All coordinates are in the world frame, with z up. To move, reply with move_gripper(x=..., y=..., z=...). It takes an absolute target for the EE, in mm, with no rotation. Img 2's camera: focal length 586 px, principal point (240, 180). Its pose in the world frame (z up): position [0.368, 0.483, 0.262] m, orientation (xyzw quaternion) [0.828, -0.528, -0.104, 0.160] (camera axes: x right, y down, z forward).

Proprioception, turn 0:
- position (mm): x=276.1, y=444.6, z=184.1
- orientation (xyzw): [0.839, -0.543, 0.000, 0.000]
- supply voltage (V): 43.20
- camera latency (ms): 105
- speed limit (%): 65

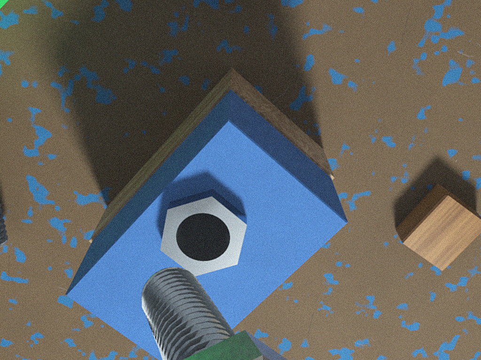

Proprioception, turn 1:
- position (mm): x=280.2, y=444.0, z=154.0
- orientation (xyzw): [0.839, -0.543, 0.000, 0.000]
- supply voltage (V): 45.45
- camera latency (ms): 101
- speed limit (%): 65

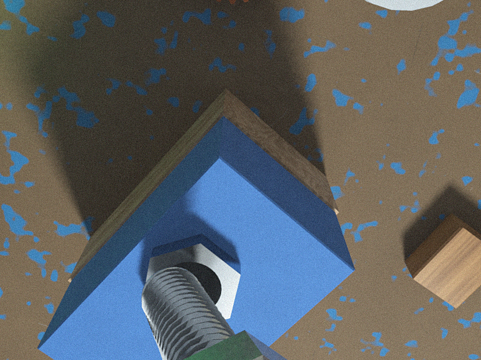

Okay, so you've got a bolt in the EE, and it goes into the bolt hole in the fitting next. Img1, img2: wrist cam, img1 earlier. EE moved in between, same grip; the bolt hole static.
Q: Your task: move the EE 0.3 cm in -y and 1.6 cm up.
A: move_gripper(x=280.2, y=441.0, z=170.0)
